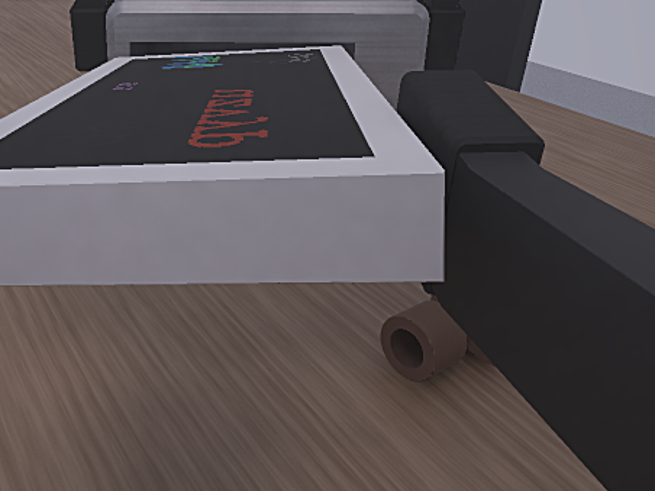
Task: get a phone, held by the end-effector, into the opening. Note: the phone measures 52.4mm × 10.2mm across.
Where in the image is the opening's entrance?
(241, 68)
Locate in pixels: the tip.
(227, 73)
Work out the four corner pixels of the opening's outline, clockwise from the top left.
(129, 41), (355, 42), (351, 94), (131, 93)
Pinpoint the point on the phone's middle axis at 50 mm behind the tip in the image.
(203, 120)
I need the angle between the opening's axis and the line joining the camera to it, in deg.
17°
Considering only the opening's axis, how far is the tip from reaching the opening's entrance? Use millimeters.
11.1 mm
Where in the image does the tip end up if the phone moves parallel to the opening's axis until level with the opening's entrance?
(227, 60)
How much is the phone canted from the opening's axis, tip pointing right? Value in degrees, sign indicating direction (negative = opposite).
4
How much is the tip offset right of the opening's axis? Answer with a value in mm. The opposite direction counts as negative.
-3.4
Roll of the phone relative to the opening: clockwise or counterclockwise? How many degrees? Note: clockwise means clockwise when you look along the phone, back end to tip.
Counterclockwise, 4°
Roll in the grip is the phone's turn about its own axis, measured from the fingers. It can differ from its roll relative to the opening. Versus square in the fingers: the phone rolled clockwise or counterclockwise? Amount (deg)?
Counterclockwise, 3°
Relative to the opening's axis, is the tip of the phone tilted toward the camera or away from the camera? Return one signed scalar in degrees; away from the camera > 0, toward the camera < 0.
9
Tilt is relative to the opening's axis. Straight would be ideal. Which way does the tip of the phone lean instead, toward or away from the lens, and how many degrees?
Away from the lens, 9°
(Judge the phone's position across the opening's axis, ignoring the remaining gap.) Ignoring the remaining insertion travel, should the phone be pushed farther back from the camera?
Yes.
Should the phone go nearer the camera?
No
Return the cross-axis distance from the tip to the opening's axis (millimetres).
4.2 mm
